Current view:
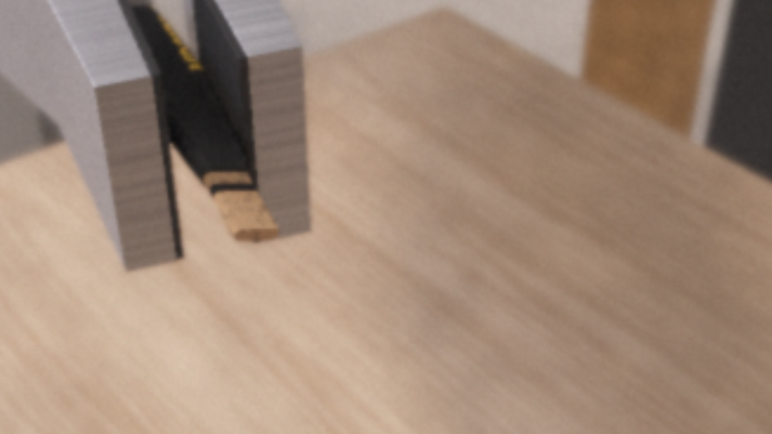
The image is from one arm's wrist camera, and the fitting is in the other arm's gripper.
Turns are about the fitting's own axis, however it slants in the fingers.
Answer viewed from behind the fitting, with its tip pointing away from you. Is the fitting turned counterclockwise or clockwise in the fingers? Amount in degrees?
Counterclockwise, 13 degrees
